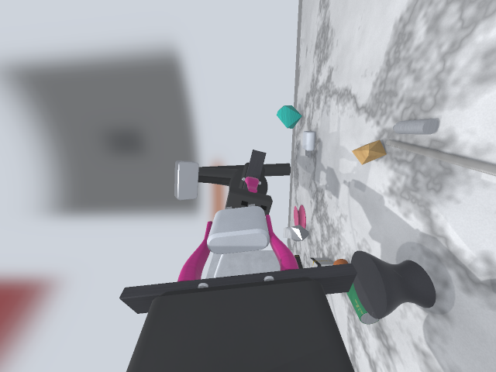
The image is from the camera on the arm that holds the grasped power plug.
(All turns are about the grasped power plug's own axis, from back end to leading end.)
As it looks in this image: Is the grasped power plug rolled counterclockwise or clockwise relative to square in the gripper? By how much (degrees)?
0 deg
